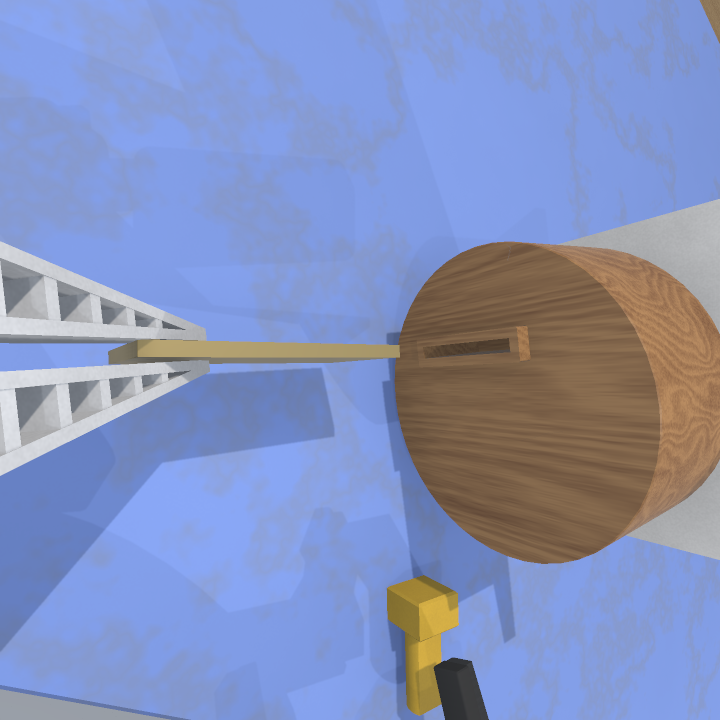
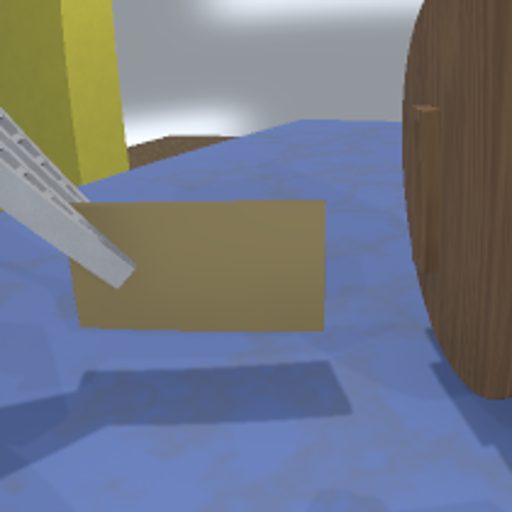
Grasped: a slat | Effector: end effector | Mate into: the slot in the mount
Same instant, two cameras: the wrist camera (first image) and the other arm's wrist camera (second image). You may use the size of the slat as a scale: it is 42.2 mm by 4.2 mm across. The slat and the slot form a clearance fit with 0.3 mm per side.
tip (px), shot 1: [362, 354]
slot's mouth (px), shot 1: [462, 349]
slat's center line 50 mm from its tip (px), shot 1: [233, 354]
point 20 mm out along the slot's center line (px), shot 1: [421, 354]
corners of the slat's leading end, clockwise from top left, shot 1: [331, 352], [399, 344], [400, 357], [331, 362]
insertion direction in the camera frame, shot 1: [0.83, -0.09, 0.55]
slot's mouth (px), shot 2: [417, 191]
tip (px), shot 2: [324, 267]
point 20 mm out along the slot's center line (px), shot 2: [352, 196]
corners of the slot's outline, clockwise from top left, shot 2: [414, 119], [419, 121], [419, 260], [415, 254]
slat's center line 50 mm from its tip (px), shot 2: [164, 268]
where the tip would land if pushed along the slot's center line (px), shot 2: [416, 258]
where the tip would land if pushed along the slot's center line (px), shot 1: [421, 348]
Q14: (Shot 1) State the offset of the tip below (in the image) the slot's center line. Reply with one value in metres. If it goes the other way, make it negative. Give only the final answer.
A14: -0.0021
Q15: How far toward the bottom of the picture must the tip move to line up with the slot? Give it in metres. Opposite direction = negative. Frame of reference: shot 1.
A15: 0.0021
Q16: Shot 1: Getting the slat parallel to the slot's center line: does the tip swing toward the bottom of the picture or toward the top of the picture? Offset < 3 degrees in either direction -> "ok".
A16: up
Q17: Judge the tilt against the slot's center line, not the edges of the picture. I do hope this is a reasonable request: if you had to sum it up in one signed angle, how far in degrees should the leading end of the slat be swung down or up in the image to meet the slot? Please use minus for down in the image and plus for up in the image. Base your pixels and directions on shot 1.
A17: +5°
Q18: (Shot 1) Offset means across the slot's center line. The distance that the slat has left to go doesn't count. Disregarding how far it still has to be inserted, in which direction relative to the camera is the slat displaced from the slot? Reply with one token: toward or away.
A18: away
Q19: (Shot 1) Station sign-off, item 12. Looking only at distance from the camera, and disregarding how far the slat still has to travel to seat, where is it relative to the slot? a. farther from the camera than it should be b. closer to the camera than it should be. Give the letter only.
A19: a
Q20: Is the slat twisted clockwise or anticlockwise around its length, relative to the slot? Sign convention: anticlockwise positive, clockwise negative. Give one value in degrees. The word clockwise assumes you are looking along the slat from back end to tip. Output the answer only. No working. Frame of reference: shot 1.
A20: 0
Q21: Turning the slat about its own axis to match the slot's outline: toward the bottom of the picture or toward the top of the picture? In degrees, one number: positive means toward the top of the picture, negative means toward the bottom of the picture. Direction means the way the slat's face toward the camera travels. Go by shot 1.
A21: 0
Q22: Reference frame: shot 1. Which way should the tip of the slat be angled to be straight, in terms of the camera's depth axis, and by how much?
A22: Toward the camera, 3°
